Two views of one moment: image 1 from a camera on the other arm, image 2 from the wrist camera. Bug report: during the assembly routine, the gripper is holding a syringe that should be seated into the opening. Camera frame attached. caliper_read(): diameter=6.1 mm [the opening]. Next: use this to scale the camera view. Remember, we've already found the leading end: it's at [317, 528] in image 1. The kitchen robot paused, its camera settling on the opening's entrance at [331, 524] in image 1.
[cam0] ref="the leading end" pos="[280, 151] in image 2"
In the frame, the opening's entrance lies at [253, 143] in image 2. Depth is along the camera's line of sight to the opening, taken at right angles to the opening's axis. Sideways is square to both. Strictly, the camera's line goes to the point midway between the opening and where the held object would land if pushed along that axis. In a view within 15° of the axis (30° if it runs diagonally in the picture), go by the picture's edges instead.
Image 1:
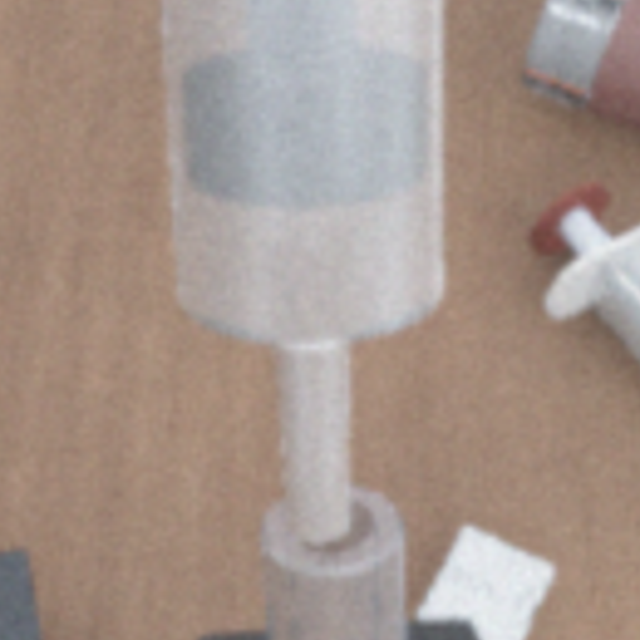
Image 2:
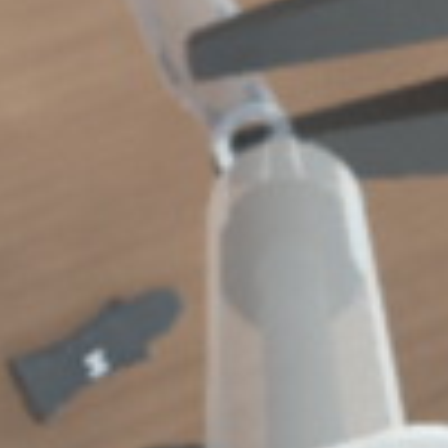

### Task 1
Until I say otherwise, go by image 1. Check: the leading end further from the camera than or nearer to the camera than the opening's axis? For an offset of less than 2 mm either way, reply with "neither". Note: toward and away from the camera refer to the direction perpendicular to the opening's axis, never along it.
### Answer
Nearer
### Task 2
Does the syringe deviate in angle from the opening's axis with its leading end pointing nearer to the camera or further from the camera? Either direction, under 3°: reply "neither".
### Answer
Nearer
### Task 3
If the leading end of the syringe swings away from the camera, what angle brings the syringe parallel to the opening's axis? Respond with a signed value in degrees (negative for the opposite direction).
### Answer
10
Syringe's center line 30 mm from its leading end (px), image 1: [304, 101]
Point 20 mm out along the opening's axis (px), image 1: [321, 279]
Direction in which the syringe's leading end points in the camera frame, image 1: [0.02, 0.93, 0.36]
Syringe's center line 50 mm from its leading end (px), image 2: [298, 357]
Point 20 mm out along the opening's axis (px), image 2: [286, 207]
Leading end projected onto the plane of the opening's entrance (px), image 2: [276, 145]
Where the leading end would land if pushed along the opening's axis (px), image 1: [318, 550]
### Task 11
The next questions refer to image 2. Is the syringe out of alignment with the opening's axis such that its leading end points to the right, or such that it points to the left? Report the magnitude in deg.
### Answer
Right, 9°
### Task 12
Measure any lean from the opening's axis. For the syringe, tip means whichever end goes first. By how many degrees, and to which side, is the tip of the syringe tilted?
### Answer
9° to the right
